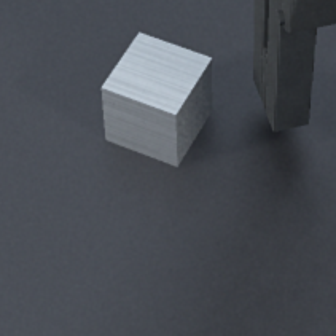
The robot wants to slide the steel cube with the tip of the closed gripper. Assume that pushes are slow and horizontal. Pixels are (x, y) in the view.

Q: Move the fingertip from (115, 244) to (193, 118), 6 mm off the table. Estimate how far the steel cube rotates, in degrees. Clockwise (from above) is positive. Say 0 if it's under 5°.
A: -58
